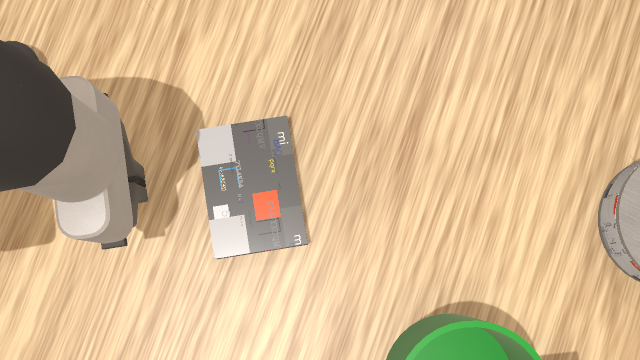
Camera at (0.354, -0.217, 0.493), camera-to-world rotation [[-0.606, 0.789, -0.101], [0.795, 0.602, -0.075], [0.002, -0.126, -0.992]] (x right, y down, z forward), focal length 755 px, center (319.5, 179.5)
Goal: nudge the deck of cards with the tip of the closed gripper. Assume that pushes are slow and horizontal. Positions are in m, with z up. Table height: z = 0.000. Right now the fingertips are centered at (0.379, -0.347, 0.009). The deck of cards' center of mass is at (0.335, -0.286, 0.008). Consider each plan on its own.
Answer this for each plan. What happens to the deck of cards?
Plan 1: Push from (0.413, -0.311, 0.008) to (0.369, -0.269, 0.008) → It slides, and turns counterclockwise by about 20° (seen from above).
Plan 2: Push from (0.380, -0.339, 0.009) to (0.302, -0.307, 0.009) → It slides, and turns clockwise by about 45° (seen from above).
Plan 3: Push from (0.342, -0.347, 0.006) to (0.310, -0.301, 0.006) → It slides, and turns clockwise by about 35° (seen from above).
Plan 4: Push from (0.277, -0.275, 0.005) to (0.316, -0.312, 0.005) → It slides, and turns counterclockwise by about 35° (seen from above).
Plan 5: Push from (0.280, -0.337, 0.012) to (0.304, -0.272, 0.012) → It slides, and turns clockwise by about 35° (seen from above).
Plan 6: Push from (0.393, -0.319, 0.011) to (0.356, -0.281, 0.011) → It slides, and turns counterclockwise by about 10° (seen from above).
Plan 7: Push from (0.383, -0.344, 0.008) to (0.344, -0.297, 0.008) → It slides along with almost no turn.
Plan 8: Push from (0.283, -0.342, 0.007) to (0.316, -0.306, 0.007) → It slides along with almost no turn.
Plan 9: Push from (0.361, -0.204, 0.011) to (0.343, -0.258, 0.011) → It slides along with almost no turn.
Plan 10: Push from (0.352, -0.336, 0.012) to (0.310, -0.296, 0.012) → It slides, and turns clockwise by about 40° (seen from above).
